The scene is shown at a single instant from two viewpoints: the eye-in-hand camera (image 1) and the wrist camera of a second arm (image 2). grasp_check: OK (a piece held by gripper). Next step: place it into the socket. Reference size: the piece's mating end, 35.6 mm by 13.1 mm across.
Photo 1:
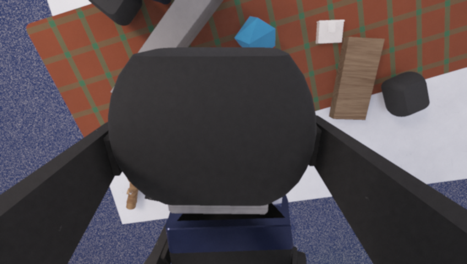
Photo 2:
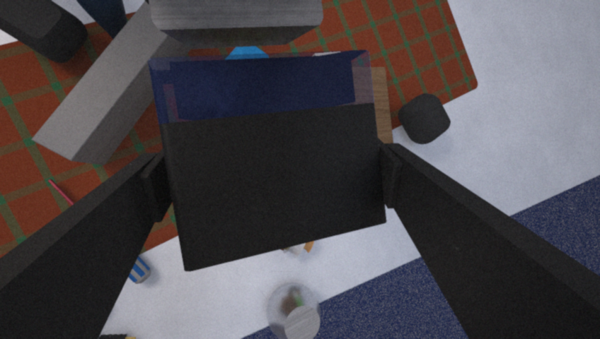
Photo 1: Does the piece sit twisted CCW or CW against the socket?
It sits twisted 3° CW.
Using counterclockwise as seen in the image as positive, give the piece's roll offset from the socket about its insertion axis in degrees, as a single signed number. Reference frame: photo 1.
-3
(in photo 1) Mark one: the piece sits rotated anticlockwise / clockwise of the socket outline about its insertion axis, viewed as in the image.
clockwise
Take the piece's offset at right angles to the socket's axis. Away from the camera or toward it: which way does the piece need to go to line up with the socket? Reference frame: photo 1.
away
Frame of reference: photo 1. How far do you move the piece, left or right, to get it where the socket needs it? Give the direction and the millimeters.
4.6 mm right
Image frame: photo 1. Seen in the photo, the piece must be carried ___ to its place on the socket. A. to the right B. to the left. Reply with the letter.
A
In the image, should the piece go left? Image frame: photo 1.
No
